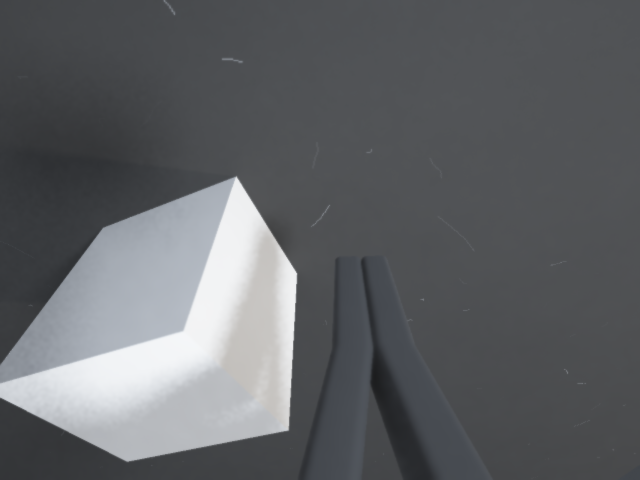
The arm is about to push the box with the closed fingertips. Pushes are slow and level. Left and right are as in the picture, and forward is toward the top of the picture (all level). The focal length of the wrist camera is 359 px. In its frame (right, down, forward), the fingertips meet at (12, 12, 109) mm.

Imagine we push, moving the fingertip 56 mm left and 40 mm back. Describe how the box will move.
It slides along with almost no turn.

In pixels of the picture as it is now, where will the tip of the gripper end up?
(200, 356)

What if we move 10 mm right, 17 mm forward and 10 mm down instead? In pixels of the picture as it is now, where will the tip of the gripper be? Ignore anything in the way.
(392, 214)

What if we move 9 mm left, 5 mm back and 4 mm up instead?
(331, 299)

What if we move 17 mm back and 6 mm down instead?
(354, 302)

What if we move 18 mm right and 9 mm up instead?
(424, 301)

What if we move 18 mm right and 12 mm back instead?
(411, 304)

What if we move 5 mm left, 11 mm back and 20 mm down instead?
(337, 261)

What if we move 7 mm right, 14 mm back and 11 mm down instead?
(373, 286)
